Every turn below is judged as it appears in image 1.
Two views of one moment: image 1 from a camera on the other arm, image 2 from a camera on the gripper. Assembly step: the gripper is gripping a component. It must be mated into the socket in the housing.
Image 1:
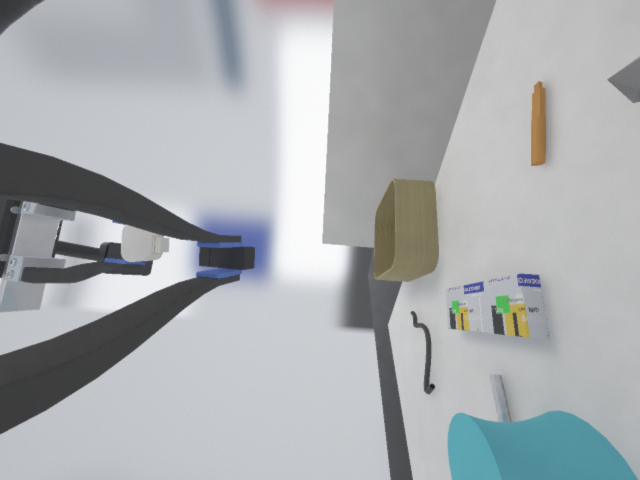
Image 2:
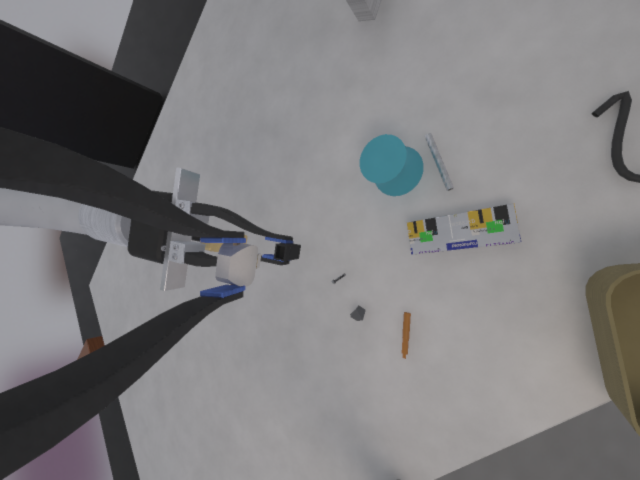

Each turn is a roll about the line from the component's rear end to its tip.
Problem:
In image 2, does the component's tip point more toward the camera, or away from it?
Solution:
away
